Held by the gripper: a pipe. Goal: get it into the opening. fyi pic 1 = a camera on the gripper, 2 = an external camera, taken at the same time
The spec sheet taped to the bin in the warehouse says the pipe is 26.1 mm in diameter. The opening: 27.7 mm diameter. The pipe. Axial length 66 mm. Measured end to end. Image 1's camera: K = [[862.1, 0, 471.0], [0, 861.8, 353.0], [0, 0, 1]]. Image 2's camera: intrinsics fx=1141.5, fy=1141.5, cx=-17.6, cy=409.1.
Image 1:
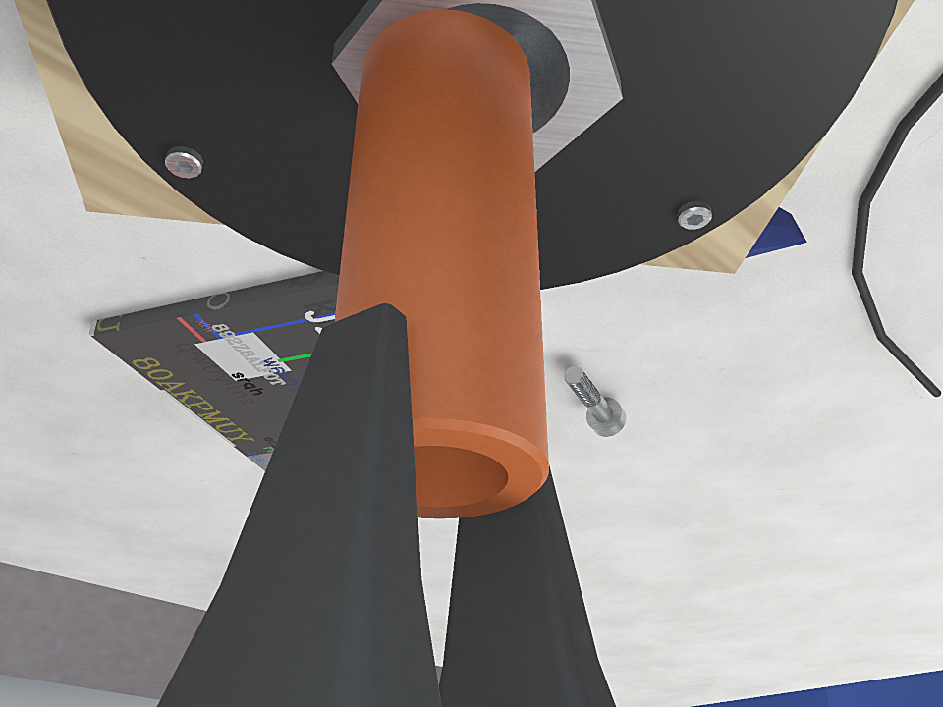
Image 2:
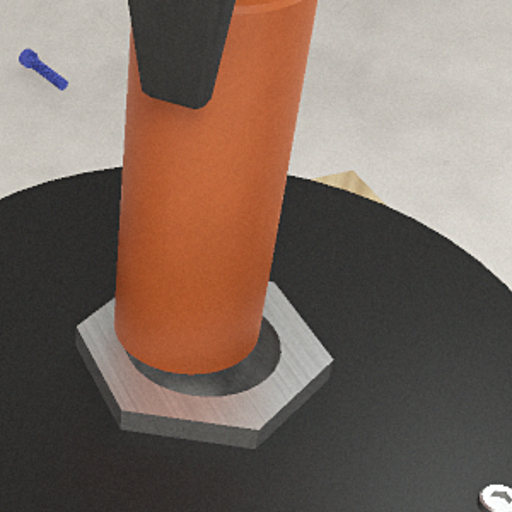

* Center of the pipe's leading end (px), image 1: (446, 82)
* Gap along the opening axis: 0.1 mm
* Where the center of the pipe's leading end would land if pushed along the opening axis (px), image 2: (185, 325)
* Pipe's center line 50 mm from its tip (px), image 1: (438, 356)
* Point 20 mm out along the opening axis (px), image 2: (213, 252)

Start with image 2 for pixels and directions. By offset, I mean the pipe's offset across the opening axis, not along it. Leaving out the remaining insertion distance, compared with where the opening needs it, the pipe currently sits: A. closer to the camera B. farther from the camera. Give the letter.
B
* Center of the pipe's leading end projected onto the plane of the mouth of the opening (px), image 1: (446, 82)
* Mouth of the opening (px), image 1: (480, 81)
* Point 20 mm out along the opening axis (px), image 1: (480, 176)
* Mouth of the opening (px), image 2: (202, 342)
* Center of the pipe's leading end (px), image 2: (186, 325)

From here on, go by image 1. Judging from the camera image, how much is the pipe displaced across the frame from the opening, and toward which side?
5.3 mm toward the left

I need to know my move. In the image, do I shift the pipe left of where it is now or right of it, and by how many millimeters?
Right of it, 5.3 mm
